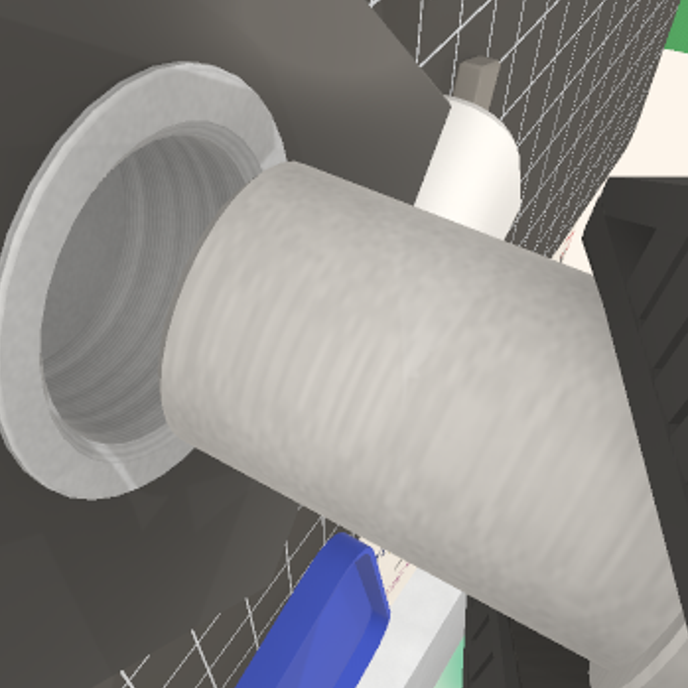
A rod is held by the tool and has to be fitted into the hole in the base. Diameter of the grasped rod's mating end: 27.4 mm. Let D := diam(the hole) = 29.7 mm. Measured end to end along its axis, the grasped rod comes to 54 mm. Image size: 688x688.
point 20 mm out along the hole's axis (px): (359, 388)
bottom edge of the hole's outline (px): (117, 450)
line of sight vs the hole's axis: 56°
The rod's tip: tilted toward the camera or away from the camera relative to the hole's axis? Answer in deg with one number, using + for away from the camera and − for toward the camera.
-5
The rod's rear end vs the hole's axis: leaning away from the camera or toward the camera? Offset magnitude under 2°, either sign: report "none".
away
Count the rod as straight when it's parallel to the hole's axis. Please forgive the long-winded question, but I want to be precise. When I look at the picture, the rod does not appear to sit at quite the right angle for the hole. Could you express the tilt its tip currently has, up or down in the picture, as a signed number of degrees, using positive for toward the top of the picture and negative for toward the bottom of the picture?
+2°
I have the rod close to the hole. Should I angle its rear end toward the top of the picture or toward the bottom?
Top
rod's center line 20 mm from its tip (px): (432, 395)
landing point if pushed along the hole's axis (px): (198, 288)
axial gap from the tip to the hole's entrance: 4.9 mm
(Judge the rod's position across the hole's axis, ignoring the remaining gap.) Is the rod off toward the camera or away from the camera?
away from the camera
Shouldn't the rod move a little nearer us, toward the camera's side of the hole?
Yes
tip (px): (239, 306)
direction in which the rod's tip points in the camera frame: [-0.85, -0.45, 0.29]
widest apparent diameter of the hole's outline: 325 px
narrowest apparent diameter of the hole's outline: 187 px
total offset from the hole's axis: 3.6 mm
